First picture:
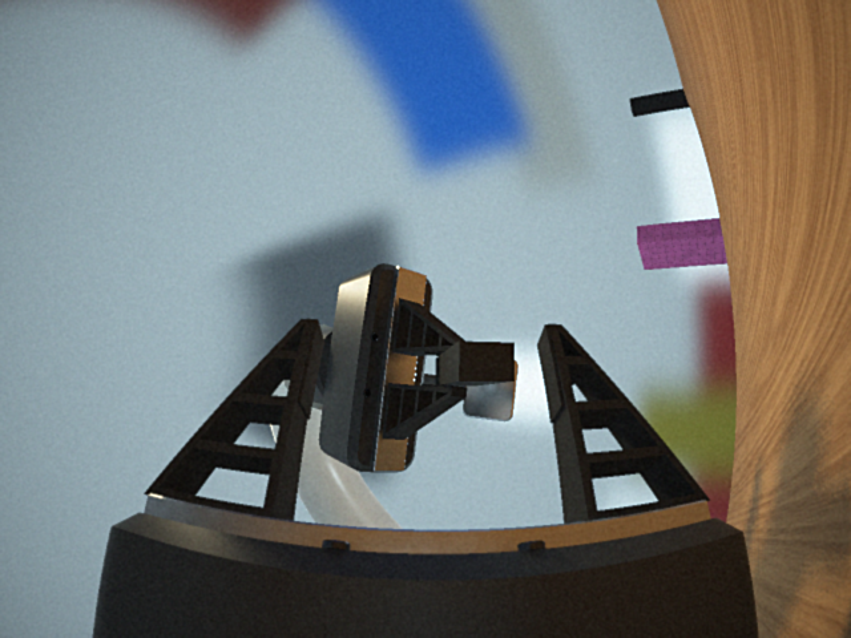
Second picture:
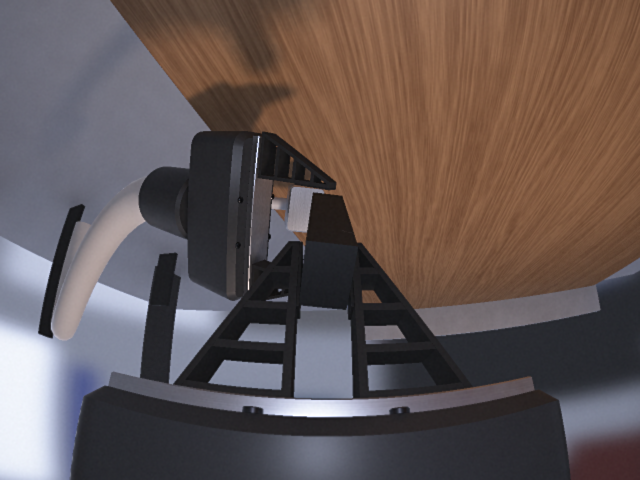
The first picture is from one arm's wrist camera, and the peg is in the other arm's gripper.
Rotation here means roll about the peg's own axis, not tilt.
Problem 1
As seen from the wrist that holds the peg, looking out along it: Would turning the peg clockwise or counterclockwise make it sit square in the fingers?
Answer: counterclockwise
